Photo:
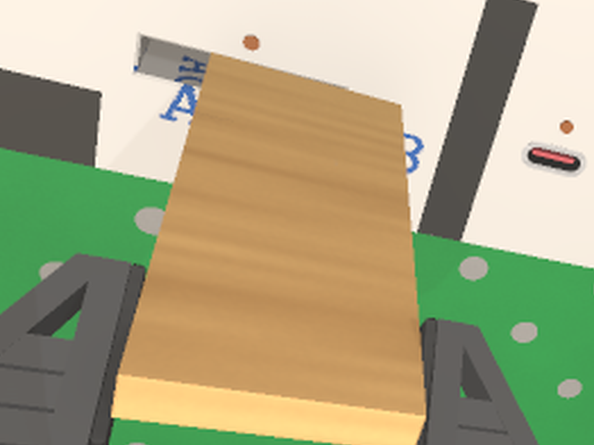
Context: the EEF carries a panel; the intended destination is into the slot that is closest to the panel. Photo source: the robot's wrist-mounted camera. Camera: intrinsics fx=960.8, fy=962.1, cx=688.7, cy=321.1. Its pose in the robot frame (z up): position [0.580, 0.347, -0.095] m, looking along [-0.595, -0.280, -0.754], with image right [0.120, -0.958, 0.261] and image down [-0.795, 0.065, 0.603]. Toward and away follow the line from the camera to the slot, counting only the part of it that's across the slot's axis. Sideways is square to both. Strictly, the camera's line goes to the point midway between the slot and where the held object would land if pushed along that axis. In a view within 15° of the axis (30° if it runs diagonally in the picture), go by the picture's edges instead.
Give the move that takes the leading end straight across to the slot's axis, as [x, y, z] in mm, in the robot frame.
[1.7, 7.7, 0.0]
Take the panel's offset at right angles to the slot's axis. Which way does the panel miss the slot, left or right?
right
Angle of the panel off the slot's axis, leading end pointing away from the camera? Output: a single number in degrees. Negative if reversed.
0
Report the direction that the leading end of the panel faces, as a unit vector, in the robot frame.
[0.00, 0.00, -1.00]
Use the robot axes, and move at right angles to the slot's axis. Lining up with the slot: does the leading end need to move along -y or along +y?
+y
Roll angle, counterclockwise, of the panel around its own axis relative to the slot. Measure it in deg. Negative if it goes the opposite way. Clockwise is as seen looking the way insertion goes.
-1
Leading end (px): (306, 94)
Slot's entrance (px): (244, 81)
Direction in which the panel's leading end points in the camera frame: [-0.26, -0.60, 0.75]
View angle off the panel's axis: 25°
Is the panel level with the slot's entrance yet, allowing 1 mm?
Yes
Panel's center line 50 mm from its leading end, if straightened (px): (286, 310)
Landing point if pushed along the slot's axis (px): (306, 93)
